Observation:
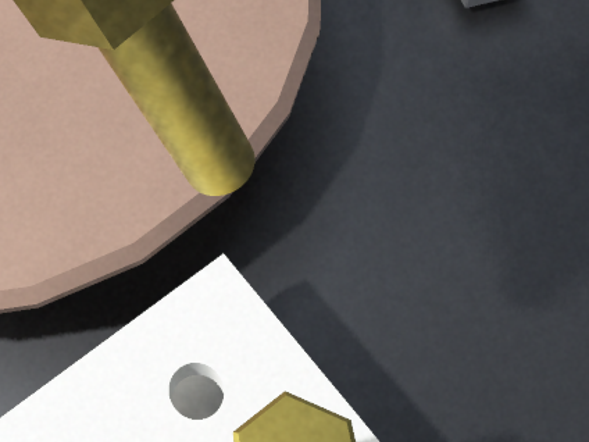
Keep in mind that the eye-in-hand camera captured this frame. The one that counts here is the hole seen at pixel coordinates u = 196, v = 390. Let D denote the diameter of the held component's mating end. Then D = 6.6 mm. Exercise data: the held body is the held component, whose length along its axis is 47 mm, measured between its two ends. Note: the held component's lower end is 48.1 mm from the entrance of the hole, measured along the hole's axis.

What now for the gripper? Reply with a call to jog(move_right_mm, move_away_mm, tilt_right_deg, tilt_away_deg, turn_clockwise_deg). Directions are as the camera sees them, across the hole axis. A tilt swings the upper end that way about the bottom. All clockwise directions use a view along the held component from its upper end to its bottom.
jog(-5.9, -6.0, 15, -5, 0)
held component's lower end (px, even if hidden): [221, 166]
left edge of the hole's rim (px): [168, 393]
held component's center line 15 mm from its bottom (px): [166, 77]
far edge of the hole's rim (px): [192, 362]
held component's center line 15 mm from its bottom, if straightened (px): [214, 81]
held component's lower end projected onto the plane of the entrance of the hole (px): [236, 338]
